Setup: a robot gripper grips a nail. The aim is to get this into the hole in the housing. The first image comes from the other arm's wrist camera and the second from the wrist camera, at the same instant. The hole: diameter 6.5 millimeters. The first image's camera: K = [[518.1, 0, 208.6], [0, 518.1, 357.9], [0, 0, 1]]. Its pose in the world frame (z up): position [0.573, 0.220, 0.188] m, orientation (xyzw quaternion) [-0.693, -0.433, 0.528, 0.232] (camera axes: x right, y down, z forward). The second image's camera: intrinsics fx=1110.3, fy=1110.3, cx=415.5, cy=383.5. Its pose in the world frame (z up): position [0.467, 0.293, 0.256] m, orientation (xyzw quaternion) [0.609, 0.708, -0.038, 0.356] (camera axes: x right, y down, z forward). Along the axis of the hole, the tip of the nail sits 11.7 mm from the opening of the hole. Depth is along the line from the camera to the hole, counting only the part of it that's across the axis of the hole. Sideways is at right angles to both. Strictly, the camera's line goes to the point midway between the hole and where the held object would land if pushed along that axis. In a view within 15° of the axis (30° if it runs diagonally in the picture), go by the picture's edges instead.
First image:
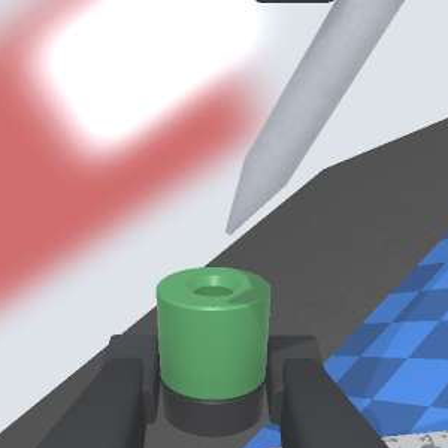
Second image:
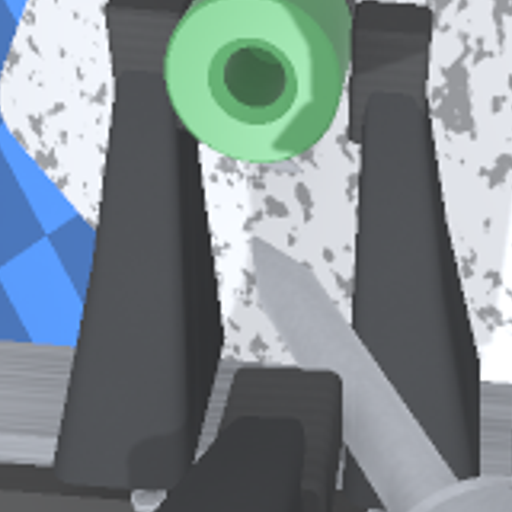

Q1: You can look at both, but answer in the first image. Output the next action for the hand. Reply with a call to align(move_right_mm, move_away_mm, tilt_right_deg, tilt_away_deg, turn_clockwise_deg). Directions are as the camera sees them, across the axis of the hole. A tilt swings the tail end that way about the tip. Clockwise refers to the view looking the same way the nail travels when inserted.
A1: align(-2.0, 11.8, -29, 6, 0)
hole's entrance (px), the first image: (213,285)
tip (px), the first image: (228,233)
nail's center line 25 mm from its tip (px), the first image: (350,32)
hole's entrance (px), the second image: (252,82)
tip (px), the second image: (254,239)
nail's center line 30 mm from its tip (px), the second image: (382,435)
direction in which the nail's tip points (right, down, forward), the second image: [-0.45, -0.63, 0.64]
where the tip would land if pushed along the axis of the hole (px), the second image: (270,188)
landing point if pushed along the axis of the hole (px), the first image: (226,316)
